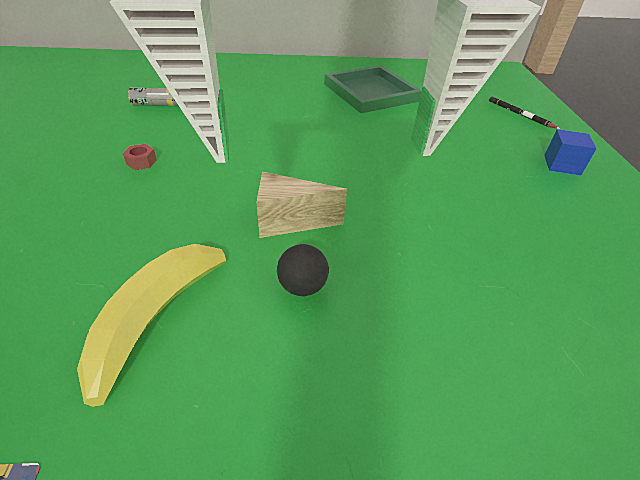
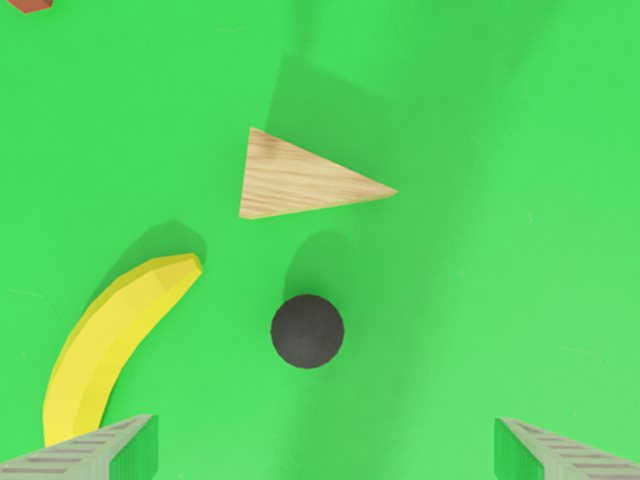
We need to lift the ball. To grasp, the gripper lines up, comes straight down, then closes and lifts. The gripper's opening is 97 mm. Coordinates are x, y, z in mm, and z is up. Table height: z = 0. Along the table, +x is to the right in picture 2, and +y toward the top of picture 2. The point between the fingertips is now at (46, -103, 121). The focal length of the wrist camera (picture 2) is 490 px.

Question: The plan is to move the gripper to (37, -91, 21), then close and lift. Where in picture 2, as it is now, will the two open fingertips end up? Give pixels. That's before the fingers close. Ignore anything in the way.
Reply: (209, 331) and (405, 332)

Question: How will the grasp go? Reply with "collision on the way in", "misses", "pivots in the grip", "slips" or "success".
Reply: success
